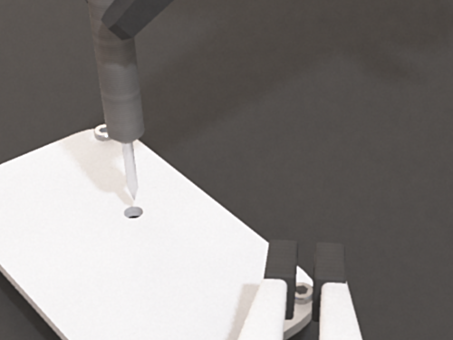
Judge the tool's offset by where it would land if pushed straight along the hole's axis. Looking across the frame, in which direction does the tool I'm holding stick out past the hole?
To the right.

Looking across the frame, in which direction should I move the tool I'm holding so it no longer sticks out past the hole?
To the left.

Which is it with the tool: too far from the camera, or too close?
Too far from the camera, 0.8 mm.

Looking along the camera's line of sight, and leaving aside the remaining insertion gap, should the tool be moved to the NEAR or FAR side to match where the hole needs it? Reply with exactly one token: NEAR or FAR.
NEAR
